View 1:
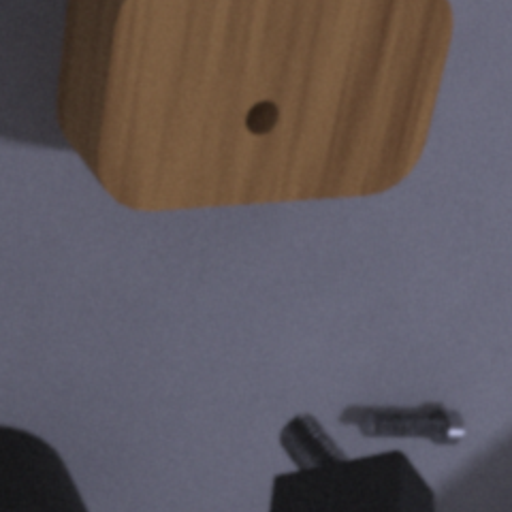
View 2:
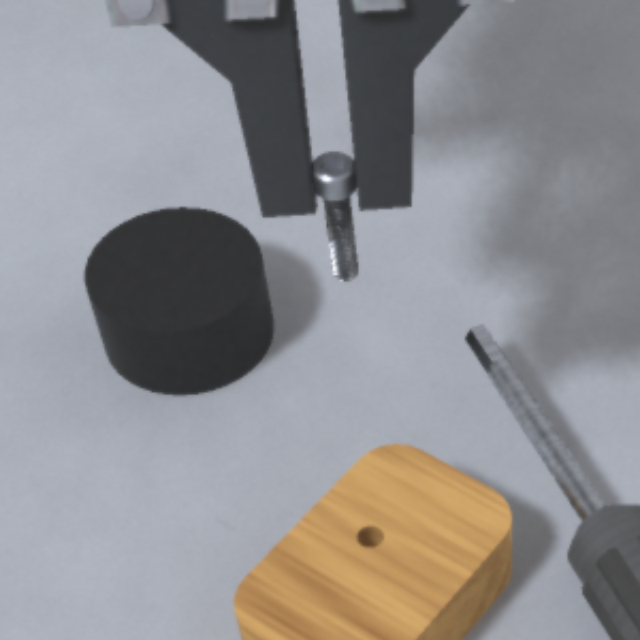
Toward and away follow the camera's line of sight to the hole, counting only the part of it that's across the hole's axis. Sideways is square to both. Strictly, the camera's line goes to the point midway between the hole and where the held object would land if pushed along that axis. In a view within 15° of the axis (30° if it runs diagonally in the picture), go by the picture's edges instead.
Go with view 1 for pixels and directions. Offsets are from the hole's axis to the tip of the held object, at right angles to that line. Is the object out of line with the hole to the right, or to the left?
left

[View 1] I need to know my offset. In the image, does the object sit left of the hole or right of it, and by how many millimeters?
Left of it, 18.9 mm

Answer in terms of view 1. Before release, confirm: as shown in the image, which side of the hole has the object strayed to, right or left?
Left
